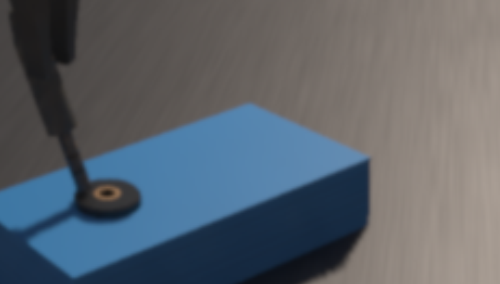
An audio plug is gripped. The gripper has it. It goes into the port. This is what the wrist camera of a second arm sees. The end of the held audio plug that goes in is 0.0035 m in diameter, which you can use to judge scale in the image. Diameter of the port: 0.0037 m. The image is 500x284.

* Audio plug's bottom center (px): (85, 190)
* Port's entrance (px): (107, 193)
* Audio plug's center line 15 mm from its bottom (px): (61, 125)
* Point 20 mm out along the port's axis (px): (103, 107)
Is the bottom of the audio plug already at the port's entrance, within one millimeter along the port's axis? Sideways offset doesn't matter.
Yes
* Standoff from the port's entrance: 0.6 mm
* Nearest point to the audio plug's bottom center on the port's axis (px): (107, 190)
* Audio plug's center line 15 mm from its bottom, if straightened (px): (82, 126)
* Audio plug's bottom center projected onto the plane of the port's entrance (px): (85, 192)
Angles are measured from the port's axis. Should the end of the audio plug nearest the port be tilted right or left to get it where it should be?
left
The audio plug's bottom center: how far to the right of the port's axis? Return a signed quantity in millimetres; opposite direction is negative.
-4.7
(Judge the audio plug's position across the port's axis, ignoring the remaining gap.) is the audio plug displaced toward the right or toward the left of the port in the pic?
toward the left
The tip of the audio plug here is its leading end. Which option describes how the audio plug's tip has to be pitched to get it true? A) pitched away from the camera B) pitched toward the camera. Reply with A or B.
A
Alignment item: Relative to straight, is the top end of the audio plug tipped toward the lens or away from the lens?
The top end is tipped 11° away from the lens.
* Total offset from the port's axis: 4.7 mm
